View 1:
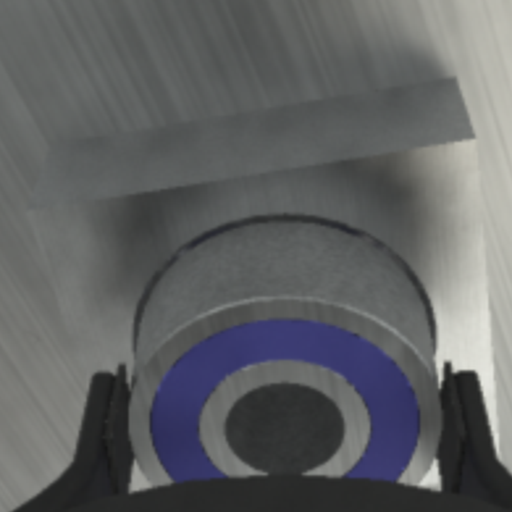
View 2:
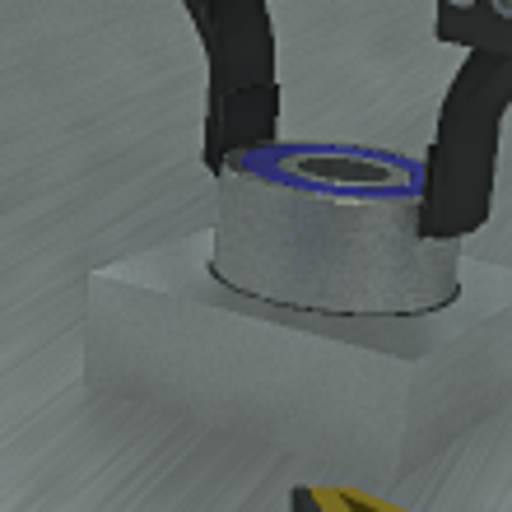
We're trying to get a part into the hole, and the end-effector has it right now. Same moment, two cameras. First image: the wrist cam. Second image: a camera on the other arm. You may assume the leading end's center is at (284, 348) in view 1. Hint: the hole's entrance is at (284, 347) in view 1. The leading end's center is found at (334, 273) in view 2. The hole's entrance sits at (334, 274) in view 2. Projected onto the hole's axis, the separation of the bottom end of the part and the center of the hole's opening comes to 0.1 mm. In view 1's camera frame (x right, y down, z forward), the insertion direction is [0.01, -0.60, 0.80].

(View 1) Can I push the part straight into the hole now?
Yes. It's lined up and straight, so slide it straight in.
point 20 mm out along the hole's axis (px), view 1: (284, 441)
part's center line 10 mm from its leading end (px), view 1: (284, 393)
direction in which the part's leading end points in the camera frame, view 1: [0.01, -0.60, 0.80]
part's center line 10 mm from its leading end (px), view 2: (340, 214)
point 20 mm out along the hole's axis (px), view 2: (346, 156)
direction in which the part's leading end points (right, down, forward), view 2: [-0.05, 0.91, 0.41]
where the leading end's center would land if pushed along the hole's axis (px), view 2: (334, 274)
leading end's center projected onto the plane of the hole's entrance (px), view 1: (284, 347)
